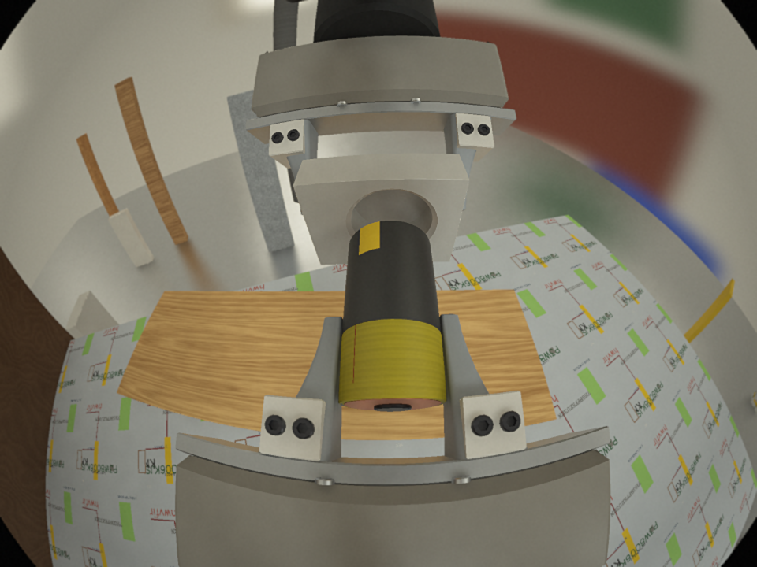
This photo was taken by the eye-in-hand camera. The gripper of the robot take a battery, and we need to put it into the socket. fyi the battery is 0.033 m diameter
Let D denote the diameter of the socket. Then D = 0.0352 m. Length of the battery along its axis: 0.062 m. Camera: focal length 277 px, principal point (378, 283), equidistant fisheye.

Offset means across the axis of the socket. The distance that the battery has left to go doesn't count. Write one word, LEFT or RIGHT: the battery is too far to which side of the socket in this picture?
LEFT
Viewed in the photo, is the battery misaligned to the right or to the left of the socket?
Left
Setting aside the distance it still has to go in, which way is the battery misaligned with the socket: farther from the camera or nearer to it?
Farther
